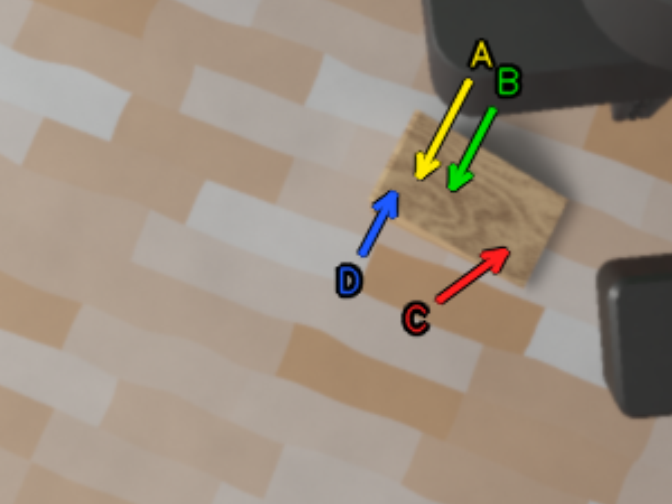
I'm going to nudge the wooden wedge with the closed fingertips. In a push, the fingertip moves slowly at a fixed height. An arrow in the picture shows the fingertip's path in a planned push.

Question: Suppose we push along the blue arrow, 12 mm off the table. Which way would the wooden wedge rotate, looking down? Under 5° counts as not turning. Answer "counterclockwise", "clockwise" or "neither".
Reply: clockwise
